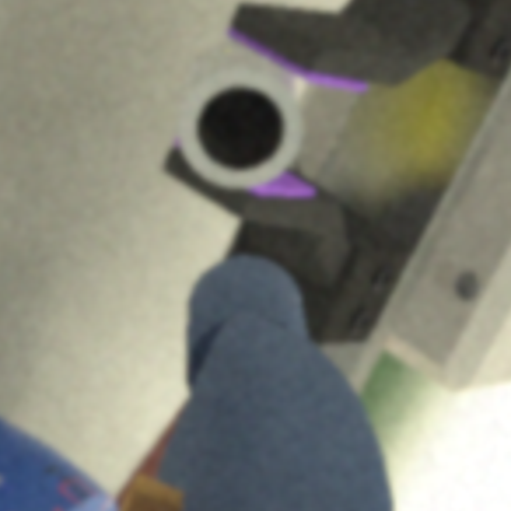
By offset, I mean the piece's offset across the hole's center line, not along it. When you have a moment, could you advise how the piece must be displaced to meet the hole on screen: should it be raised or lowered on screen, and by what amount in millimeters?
Raised, 2.3 mm
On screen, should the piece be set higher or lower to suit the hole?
higher
